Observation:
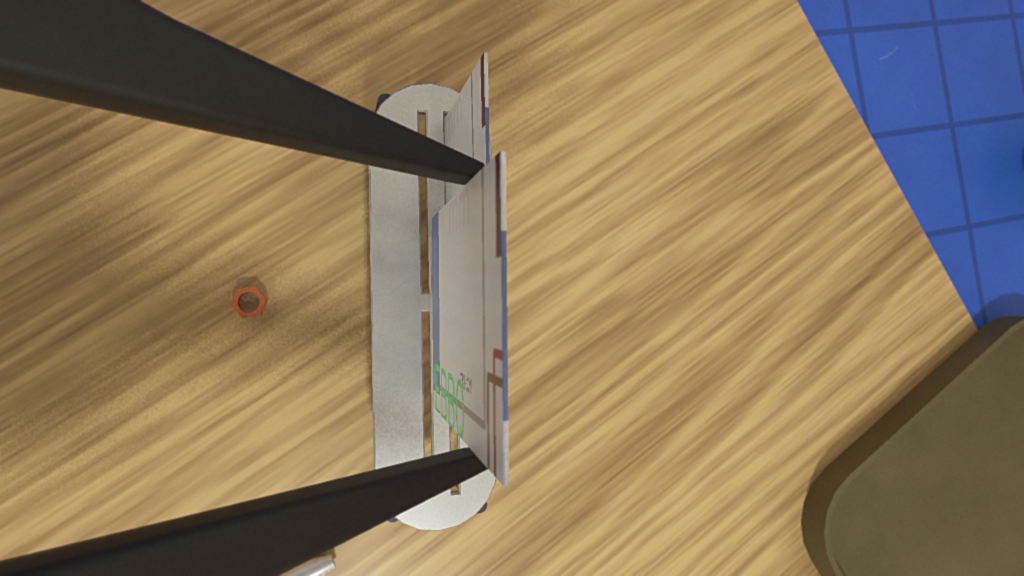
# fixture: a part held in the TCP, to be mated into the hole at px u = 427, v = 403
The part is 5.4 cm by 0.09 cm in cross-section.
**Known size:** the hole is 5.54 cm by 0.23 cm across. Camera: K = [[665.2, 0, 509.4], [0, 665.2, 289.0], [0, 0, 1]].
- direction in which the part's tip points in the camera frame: [-0.24, 0.02, 0.97]
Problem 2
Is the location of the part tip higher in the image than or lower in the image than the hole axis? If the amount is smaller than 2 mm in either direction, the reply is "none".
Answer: higher
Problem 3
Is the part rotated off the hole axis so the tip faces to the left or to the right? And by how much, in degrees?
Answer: 1° right
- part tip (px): (434, 312)
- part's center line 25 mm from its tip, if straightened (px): (448, 311)
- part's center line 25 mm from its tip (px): (447, 313)
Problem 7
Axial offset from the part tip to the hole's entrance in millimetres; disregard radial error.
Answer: Unclear from nearly end-on: about 4 to 25 mm. A look from the side would settle it.
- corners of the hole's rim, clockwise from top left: (422, 312), (429, 311), (433, 494), (425, 495)
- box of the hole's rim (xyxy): [422, 311, 433, 495]
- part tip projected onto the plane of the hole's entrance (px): (428, 312)
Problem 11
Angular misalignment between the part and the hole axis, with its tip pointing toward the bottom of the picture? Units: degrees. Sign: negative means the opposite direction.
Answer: -1
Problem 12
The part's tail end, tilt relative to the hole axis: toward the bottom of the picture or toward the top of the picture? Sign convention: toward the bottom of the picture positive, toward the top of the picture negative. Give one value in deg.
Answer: 1
